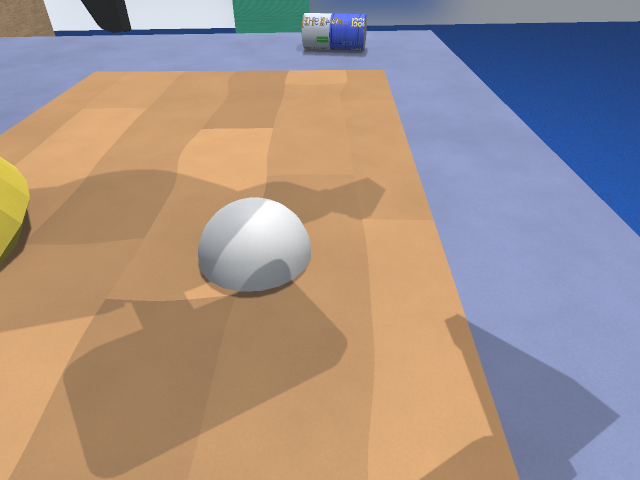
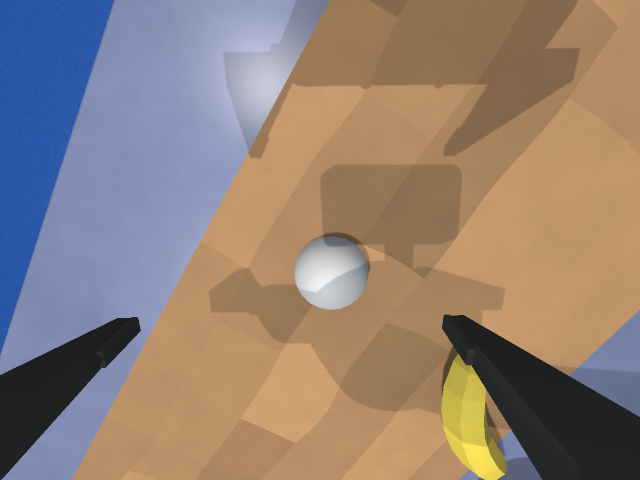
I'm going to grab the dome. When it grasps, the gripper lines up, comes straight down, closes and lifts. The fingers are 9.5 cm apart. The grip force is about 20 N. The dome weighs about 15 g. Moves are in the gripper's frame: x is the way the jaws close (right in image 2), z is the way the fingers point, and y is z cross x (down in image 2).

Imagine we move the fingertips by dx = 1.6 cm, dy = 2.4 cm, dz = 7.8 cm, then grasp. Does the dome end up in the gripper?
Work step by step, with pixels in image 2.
Open fingertips: [251, 283] and [415, 282]
Their height above the table: 1.4 cm
Way in: clear.
The fingers overlap it by 0.8 cm from their tips.
They meet a corner or a slope.
That's too steep for friction to hold.
Answer: No.

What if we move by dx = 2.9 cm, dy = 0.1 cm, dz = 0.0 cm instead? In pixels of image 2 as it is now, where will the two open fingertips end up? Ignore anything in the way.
[233, 326] and [535, 323]
